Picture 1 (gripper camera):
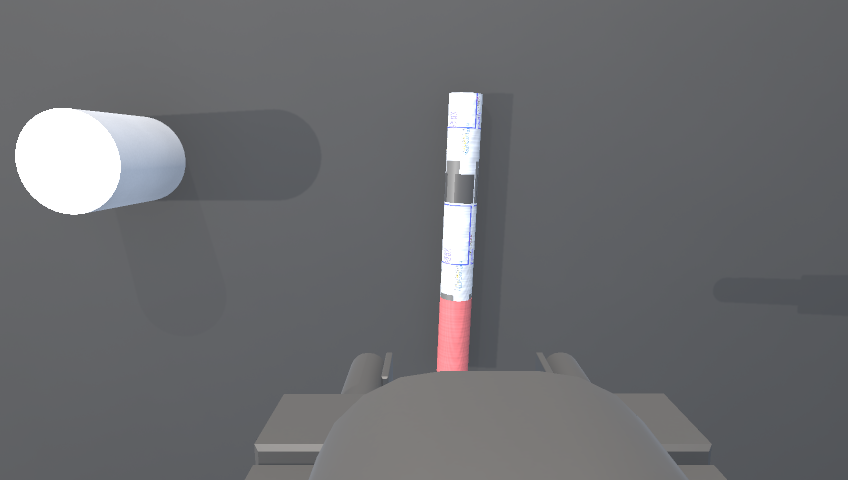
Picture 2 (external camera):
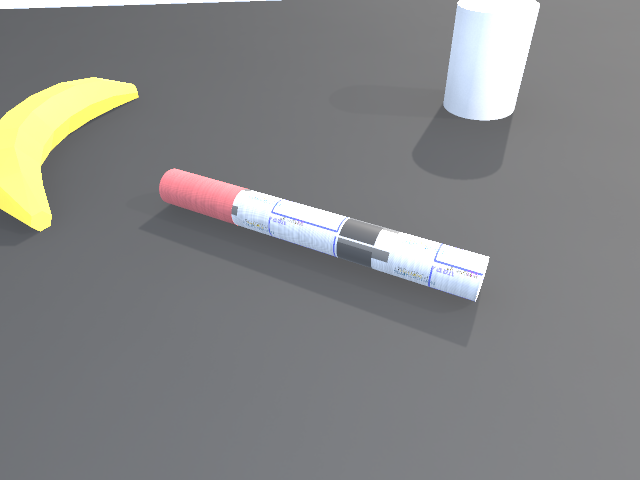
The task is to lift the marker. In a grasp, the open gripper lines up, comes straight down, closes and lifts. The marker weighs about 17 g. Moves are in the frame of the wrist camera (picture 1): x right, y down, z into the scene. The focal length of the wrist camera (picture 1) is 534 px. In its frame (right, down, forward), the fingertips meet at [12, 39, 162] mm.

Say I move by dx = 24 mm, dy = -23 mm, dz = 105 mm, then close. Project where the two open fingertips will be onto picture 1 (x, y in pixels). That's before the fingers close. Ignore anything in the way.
[453, 271] and [539, 271]

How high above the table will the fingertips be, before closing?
10 mm

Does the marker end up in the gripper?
No.
